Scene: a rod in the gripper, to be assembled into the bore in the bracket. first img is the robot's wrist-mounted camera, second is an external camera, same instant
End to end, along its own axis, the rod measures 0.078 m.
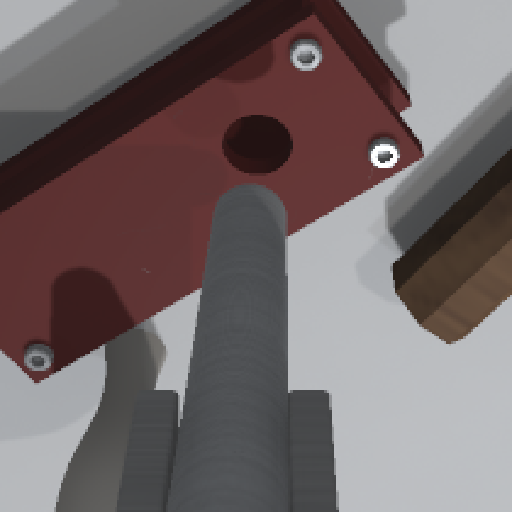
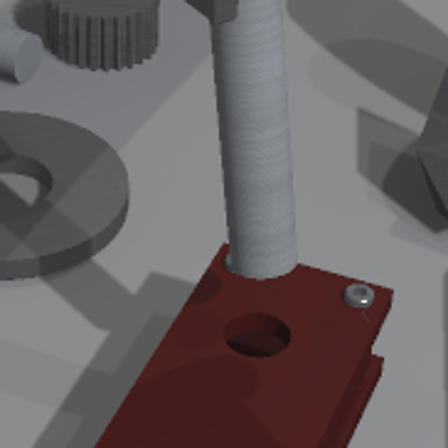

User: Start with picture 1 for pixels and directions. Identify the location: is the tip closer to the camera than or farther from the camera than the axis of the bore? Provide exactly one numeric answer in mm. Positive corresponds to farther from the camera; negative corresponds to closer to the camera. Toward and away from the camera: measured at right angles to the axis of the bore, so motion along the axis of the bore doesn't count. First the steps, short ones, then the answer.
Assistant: Picture 1: tip at (249, 218), bore at (257, 145)
Picture 2: tip at (264, 261), bore at (257, 334)
Let g be the gap along the axis, d the offset away from picture 1's camera, and s the offset to the right in picture 1
s ≈ -0.9 mm
In picture 1 it looks 12.0 mm out along the axis: 0.55 g + 0.84 d = 12.0
In picture 2 it looks 13.3 mm out along the axis: 0.75 g - 0.54 d + 0.38 s = 13.3
Solving: g = 19.4 mm, d = 1.6 mm
Answer: 1.6

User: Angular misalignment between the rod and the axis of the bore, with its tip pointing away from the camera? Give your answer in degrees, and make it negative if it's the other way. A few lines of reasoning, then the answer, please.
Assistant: Tip at (249, 218)
50 mm back along its center line: (235, 413)
If it were straight, that would be at (240, 484)
The difference has a component of 63.2 px closer to the camera
At about 6.34 px/mm, that's 63.2 / 6.34 = 10.0 mm
Its back end leans asin(10.0 / 50) = 12° that way, so its tip points farther from the camera
Answer: 12
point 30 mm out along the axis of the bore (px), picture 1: (254, 253)
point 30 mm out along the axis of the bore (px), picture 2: (266, 208)
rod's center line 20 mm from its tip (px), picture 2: (256, 162)
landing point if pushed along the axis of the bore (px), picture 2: (257, 341)
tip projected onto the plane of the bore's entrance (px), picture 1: (252, 152)

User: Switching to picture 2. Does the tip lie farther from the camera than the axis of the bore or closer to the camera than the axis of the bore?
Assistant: closer

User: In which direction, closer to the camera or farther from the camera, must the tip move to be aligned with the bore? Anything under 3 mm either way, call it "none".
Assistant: none
